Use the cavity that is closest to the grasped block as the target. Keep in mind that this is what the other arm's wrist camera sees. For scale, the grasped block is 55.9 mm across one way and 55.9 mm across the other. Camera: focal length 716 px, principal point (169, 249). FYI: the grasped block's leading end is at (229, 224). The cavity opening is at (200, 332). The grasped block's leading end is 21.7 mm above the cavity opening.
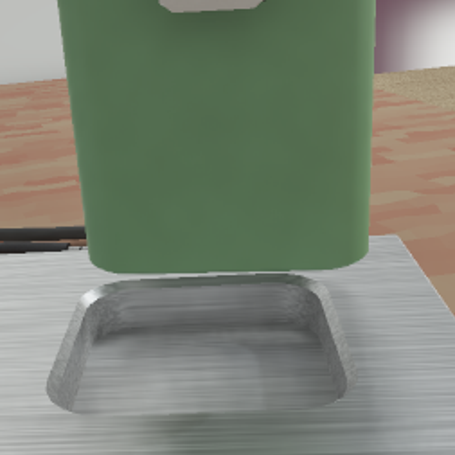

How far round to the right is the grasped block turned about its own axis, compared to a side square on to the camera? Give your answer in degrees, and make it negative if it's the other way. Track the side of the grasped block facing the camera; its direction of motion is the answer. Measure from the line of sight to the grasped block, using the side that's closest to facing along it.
-3
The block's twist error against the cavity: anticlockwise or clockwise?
The twist error is clockwise.
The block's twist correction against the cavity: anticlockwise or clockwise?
The twist correction is anticlockwise.
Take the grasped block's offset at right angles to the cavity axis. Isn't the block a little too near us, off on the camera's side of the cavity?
No
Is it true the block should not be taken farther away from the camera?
Yes
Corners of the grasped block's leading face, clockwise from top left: (130, 192), (339, 184), (370, 269), (84, 275)
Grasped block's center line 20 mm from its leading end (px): (225, 136)
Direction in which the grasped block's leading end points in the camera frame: [0.07, 0.93, 0.37]
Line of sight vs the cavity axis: 62 deg
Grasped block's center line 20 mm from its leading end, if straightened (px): (225, 136)
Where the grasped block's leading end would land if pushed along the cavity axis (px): (233, 310)
